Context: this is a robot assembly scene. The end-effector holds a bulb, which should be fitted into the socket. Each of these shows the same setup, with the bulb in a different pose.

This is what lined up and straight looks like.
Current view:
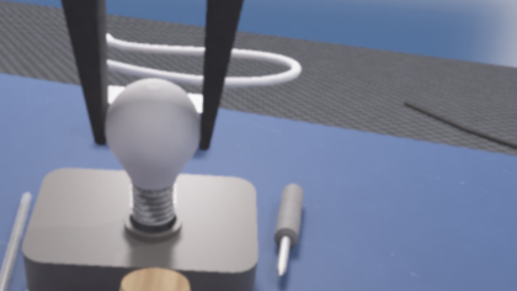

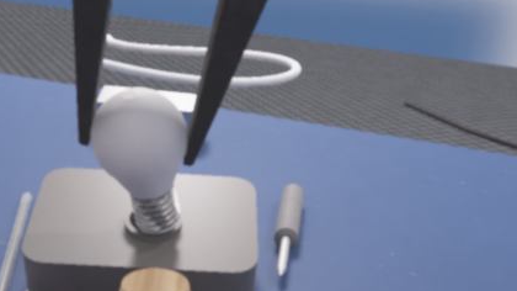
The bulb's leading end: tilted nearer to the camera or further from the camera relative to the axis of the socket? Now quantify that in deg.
0.0°
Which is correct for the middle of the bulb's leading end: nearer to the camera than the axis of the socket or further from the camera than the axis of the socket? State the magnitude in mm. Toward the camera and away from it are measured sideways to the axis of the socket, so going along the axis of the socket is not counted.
Nearer, 4.1 mm
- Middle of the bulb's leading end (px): (158, 220)
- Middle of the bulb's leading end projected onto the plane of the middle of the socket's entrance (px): (158, 225)
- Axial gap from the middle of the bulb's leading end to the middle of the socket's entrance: 2.1 mm
